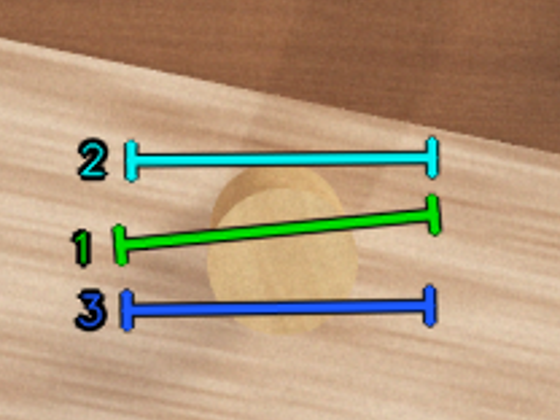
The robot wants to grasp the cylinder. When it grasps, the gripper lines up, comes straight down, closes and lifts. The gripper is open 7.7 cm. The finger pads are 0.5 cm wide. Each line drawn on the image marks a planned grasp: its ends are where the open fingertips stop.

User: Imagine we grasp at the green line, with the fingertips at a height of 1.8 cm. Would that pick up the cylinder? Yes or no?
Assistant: Yes
